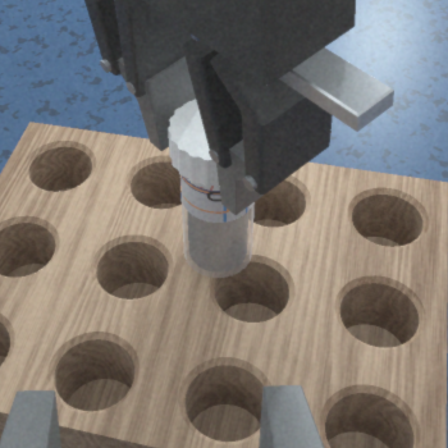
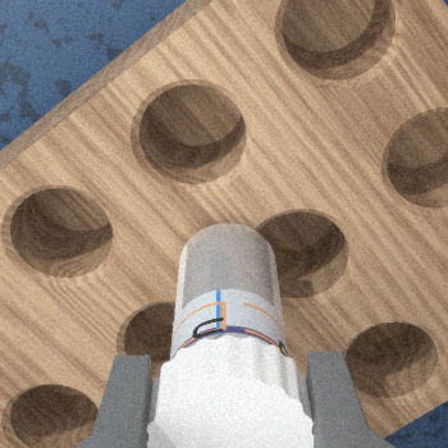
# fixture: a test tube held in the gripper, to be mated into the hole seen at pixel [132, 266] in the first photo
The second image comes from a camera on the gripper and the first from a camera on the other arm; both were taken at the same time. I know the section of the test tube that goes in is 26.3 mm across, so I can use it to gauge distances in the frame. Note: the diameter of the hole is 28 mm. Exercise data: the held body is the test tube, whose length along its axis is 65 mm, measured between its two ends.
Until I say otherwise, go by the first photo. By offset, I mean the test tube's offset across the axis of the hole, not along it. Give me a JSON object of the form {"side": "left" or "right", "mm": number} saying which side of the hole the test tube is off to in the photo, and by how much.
{"side": "right", "mm": 33.3}
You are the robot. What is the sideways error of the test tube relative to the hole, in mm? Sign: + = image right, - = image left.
+33.3 mm
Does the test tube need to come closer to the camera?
Yes.
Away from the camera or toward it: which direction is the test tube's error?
Away from the camera.
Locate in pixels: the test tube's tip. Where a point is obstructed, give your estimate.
(217, 252)
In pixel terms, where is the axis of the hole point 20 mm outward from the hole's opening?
(127, 232)
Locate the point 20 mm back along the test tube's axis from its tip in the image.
(217, 217)
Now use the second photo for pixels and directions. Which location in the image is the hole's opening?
(171, 346)
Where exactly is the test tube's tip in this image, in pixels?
(227, 263)
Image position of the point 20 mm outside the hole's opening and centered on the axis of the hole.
(166, 394)
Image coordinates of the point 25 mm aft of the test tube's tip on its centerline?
(228, 318)
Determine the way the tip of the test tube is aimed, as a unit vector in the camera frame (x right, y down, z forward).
[-0.02, -0.38, 0.93]
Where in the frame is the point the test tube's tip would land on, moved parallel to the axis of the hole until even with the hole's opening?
(227, 260)
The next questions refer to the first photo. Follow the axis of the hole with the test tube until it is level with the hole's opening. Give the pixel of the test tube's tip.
(217, 255)
